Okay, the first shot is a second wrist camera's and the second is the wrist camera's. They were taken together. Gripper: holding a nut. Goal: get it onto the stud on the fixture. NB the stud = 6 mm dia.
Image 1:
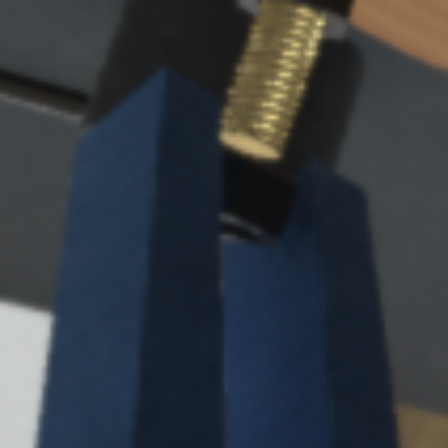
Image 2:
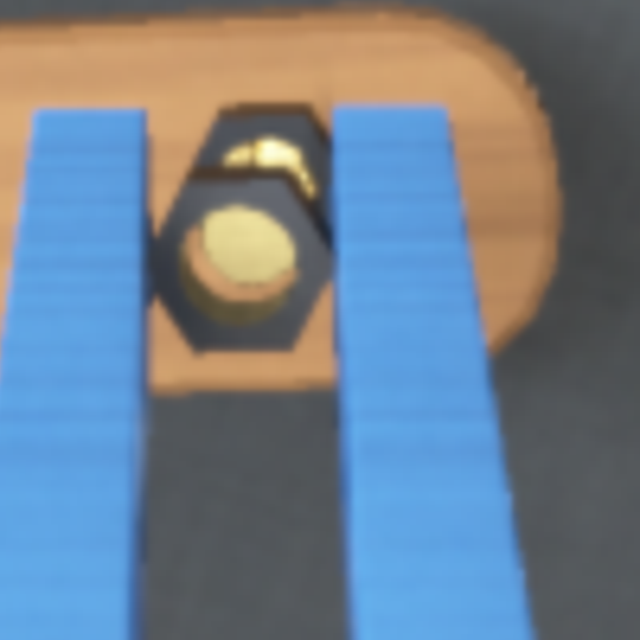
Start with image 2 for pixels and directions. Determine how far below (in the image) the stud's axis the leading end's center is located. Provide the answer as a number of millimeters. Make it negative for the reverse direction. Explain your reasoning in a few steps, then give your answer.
Leading end at (244, 245), stud at (250, 237)
Gap along the axis ≈ 2.1 mm
Pushed straight on, it lands at (247, 237)
Its miss has a component of 0.3 px down in the image
Scale that way ≈ 17.0 px/mm
Offset = 0.3 / 17.0 = 0.0 mm
So: 0.0
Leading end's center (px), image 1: (243, 169)
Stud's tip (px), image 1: (248, 145)
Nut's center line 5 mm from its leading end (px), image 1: (224, 225)
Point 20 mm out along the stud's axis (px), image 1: (173, 376)
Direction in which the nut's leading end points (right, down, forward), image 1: [0.32, -0.89, 0.32]
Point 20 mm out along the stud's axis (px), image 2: (222, 327)
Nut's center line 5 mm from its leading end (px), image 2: (237, 266)
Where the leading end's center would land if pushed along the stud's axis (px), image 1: (250, 146)
